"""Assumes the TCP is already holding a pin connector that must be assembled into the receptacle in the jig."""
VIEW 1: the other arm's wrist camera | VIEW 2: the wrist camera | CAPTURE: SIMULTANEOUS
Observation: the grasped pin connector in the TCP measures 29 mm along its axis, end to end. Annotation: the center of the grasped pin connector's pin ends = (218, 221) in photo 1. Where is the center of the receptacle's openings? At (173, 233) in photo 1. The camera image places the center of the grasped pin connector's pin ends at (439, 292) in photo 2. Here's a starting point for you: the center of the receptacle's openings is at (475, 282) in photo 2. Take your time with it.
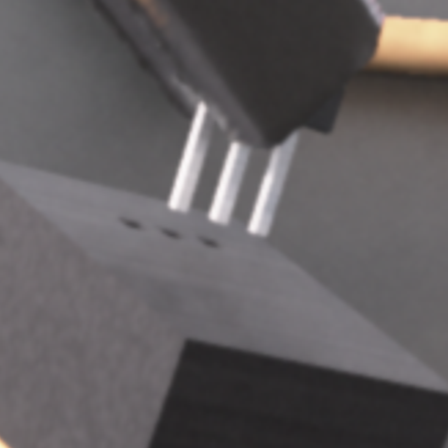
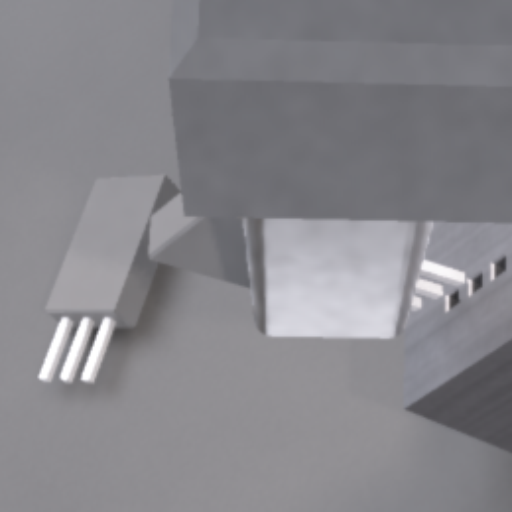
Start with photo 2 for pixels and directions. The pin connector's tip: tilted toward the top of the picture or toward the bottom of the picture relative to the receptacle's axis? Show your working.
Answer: Tip at (439, 292)
20 mm back along its center line: (266, 239)
If it were straight, that would be at (270, 215)
The difference has a component of 23.1 px toward the bottom of the picture
At about 10.85 px/mm, that's 23.1 / 10.85 = 2.1 mm
Its tail end leans asin(2.1 / 20) = 6° that way, so its tip points toward the top of the picture
Answer: Up

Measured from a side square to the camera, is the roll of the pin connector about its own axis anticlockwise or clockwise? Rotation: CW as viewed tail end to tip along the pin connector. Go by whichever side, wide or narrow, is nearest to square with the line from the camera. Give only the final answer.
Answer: Anticlockwise

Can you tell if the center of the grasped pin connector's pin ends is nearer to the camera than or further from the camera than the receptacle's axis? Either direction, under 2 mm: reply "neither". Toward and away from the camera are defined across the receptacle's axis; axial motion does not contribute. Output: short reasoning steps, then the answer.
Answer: Photo 2: tip at (439, 292), receptacle at (475, 282)
Photo 1: tip at (218, 221), receptacle at (173, 233)
Let g be the gap along the axis, d the offset away from photo 2's camera, and s the offset downward in photo 2
s ≈ 2.3 mm
In photo 2 it looks 2.8 mm out along the axis: 0.85 g + 0.53 d = 2.8
In photo 1 it looks 2.9 mm across the axis (right is positive): 0.99 d + 0.16 s = 2.9
Solving: g = 1.7 mm, d = 2.6 mm
Answer: Further

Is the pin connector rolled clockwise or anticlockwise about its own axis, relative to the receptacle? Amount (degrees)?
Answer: Clockwise, 7°

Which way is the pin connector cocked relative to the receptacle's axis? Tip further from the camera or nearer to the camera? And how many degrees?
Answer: Further, 3°

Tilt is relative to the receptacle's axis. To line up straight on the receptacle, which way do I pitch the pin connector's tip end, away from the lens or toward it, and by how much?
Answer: Toward the lens, 3°

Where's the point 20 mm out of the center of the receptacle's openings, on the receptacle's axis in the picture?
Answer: (307, 204)

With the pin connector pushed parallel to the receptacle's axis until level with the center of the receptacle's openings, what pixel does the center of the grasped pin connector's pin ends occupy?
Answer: (452, 298)

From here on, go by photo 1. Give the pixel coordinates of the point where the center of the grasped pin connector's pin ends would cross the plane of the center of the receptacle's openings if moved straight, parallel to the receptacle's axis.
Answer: (210, 242)

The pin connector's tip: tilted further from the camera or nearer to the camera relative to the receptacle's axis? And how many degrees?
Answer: Nearer, 6°

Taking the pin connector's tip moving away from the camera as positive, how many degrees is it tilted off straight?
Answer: -6°

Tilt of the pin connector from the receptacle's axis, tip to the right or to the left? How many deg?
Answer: Right, 2°
